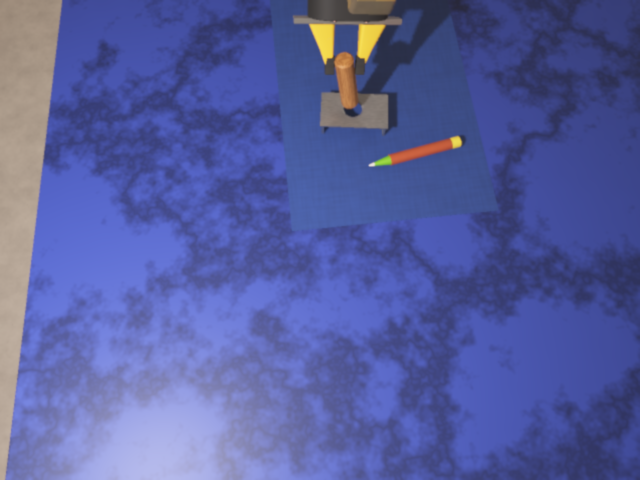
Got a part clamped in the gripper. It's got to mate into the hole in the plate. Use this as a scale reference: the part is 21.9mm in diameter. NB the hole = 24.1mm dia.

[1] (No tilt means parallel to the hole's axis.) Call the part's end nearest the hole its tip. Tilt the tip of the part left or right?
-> Left
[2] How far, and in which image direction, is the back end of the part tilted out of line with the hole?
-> 8° to the left
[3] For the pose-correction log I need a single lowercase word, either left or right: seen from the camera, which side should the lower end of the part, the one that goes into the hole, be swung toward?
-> left
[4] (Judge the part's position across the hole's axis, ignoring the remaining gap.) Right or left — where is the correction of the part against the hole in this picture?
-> Right
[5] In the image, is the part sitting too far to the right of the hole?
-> No
